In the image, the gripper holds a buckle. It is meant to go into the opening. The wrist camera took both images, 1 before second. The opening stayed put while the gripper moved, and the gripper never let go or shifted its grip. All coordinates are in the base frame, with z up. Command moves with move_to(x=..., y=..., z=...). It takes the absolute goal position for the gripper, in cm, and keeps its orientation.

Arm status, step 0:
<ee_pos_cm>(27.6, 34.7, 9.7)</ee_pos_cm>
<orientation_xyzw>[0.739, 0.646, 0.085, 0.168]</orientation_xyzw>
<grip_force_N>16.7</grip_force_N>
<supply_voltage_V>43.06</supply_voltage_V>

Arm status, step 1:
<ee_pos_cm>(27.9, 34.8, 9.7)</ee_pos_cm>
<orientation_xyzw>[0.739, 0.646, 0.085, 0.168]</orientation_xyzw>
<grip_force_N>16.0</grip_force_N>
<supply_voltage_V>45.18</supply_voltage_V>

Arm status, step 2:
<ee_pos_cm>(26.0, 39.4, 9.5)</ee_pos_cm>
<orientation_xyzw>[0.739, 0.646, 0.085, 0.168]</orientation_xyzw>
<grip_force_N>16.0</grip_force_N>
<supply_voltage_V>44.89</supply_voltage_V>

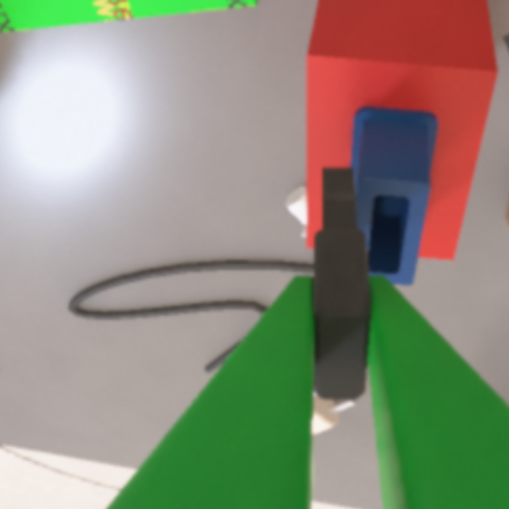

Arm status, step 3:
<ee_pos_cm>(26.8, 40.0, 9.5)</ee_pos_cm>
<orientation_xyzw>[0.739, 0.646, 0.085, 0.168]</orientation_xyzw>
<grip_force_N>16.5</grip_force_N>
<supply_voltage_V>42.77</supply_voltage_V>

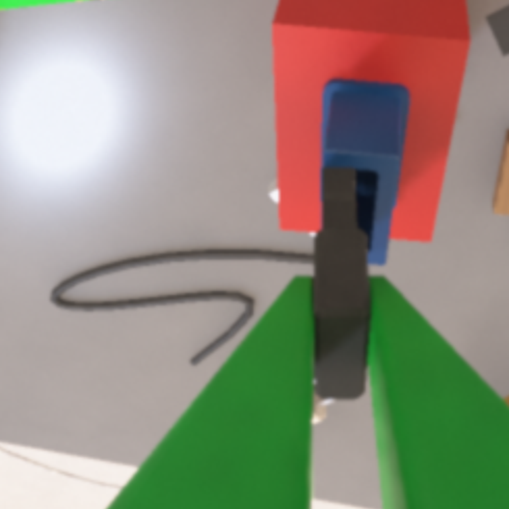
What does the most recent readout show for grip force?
16.5 N
